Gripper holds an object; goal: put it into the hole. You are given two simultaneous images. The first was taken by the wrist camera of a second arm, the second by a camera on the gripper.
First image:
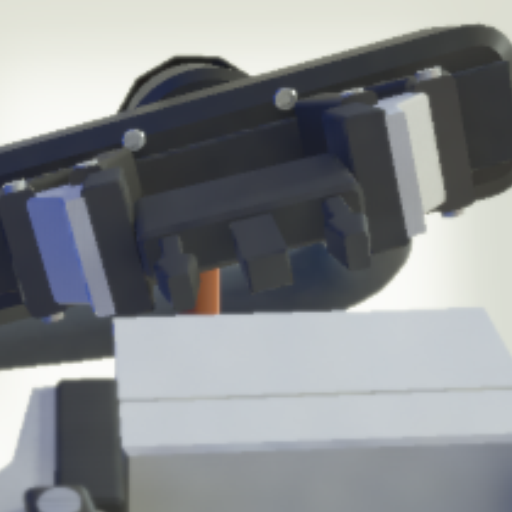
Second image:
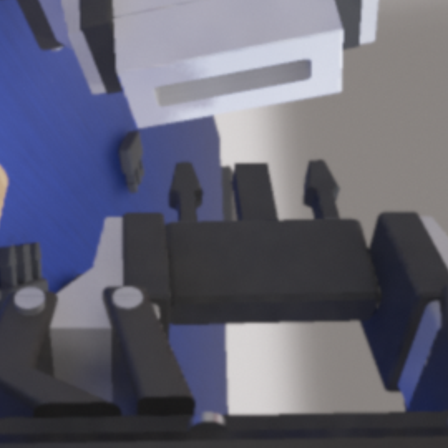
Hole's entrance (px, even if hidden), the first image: [292, 372]
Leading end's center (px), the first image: [269, 272]
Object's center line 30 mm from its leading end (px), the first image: [241, 207]
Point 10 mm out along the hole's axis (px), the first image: [280, 331]
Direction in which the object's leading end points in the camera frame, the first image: [0.04, 0.48, -0.88]
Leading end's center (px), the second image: [249, 171]
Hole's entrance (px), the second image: [232, 83]
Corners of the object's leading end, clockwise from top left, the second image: [175, 162], [325, 159], [320, 179], [174, 182]
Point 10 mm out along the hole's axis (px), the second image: [238, 116]
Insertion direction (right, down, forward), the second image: [-0.06, -0.84, 0.54]
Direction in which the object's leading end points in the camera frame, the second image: [-0.03, -0.75, 0.66]
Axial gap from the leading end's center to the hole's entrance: 0.024 m
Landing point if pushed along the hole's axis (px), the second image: [234, 87]
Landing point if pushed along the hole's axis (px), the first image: [295, 363]
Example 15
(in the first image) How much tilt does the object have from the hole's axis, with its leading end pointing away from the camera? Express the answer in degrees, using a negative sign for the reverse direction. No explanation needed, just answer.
-8.2
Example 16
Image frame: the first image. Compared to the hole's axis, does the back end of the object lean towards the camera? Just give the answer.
No
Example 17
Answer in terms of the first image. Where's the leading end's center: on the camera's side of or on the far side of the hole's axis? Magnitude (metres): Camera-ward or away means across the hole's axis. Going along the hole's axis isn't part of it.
Camera's side, 0.001 m
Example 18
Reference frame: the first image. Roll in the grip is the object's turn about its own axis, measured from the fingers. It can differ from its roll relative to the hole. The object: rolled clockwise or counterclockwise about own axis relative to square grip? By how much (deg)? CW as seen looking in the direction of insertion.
Counterclockwise, 1.5°
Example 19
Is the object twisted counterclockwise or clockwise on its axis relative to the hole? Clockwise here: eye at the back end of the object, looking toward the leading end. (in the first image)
Clockwise
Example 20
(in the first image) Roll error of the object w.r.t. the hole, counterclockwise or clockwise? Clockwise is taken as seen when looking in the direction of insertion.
Clockwise
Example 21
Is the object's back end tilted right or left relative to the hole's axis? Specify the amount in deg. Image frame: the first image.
Left, 2.8°
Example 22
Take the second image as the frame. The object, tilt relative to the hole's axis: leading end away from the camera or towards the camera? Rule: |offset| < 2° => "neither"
Away
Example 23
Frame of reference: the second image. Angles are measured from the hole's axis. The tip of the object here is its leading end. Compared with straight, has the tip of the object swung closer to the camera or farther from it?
farther
